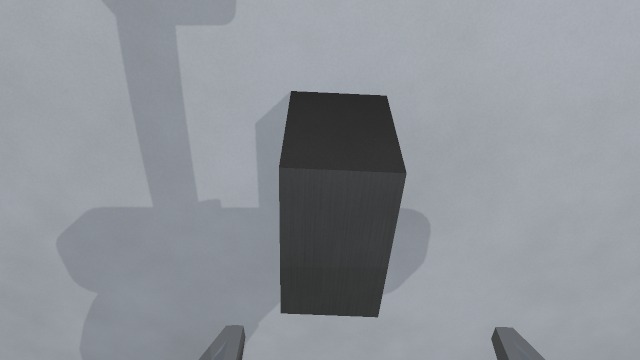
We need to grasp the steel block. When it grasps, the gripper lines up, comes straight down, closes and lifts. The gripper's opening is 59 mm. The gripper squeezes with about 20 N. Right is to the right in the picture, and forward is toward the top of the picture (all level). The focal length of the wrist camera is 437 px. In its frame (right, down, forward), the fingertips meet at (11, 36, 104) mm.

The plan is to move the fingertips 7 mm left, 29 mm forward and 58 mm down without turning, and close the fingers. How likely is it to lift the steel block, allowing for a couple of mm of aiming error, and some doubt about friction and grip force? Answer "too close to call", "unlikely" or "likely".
too close to call

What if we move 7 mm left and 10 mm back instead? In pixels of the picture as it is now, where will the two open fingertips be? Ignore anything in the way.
(221, 354) and (456, 356)

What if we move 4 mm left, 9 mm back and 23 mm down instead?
(244, 281) and (446, 282)

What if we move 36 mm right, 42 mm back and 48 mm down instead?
(369, 288) and (524, 289)

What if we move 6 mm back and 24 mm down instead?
(259, 272) and (463, 273)
